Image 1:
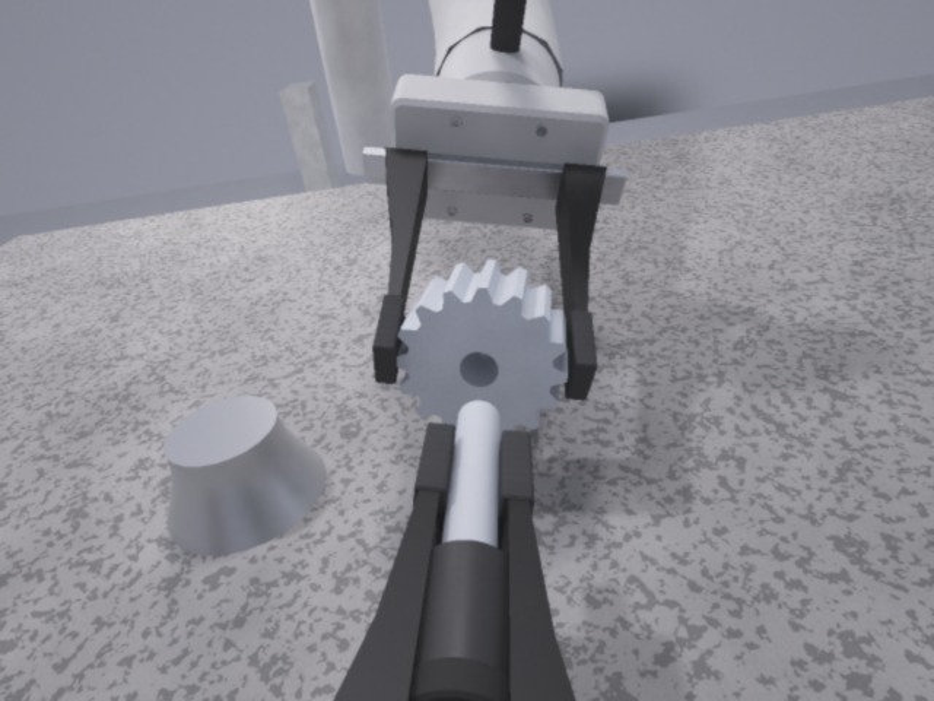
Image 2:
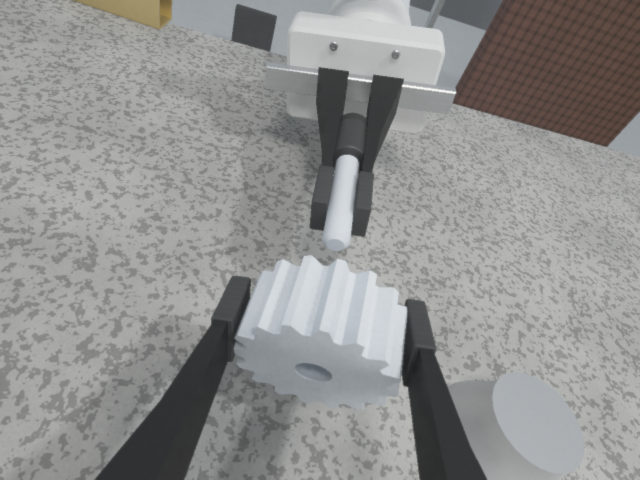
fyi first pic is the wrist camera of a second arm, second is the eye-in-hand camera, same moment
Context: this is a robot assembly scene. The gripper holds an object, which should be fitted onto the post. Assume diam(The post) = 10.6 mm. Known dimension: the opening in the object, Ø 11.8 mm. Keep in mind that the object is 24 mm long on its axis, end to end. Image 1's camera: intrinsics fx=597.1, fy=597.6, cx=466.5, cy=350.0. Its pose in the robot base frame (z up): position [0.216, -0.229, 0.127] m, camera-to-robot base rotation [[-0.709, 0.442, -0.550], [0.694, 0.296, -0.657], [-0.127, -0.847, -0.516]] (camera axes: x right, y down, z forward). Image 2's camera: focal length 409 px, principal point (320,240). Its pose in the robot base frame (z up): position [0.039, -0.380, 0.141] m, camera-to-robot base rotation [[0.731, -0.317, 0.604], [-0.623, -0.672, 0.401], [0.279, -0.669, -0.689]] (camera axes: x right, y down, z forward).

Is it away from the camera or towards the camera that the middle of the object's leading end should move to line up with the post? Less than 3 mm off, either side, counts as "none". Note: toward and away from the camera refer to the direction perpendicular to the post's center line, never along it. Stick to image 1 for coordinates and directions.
none
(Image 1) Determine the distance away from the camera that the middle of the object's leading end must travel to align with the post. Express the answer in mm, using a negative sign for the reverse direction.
-1.6
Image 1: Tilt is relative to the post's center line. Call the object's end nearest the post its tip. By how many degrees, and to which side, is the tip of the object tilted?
4.9° to the left
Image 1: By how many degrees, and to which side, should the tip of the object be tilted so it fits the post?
4.9° to the right
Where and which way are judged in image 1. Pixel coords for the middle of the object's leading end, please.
(478,369)
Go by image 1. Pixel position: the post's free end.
(479,414)
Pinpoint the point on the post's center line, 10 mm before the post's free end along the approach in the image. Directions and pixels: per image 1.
(480,394)
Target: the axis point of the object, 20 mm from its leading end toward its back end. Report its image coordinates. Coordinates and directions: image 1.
(486,340)
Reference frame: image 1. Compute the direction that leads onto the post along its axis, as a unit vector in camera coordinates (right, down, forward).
[-0.06, 0.46, -0.89]
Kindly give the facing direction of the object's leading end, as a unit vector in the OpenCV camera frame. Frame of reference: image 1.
[-0.14, 0.45, -0.88]
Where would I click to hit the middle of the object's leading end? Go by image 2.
(329,306)
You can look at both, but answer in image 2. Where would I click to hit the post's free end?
(335,245)
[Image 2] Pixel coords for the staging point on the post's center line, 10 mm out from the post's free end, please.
(332,265)
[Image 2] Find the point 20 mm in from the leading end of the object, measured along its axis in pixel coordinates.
(316,360)
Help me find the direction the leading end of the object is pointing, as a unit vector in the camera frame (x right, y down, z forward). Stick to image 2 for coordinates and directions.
[0.22, -0.72, 0.66]
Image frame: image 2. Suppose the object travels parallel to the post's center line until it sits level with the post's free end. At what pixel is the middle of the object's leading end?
(337,248)
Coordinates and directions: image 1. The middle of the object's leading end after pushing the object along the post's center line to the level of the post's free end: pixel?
(474,419)
